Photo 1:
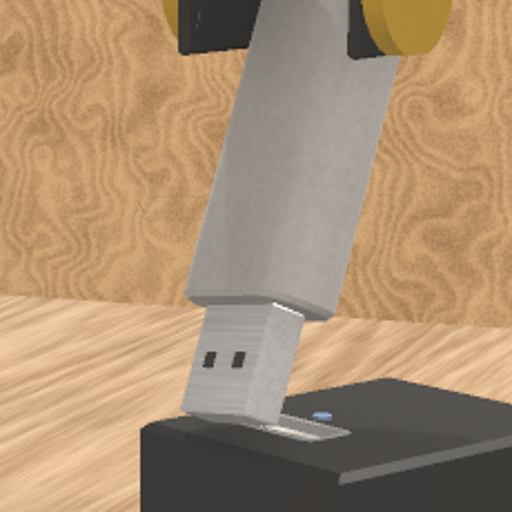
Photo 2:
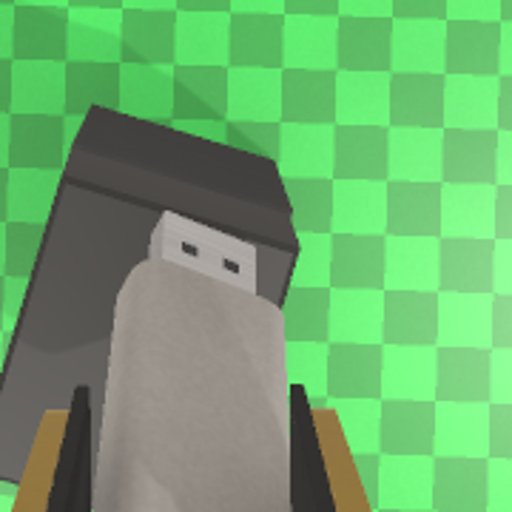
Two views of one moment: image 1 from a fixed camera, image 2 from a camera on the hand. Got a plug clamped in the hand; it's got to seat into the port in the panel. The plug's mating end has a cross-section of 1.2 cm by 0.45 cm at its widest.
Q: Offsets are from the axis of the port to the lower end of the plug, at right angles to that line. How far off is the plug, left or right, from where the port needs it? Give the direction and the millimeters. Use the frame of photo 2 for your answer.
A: 2 mm right
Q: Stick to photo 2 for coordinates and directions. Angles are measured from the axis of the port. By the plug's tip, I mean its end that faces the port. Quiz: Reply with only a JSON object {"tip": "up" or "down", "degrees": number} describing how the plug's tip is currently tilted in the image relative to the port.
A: {"tip": "up", "degrees": 25}
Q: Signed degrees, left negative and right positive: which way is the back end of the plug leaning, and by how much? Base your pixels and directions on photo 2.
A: -2°
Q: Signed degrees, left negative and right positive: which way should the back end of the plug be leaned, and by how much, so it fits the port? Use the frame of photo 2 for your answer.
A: +2°
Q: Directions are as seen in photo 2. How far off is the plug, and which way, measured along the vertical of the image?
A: 8 mm toward the top
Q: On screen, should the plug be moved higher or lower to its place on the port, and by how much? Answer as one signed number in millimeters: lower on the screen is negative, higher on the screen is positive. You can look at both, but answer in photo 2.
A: -8 mm
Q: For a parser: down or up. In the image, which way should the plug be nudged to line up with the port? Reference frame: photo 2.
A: down
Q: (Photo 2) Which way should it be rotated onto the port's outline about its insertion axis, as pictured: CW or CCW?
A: CCW
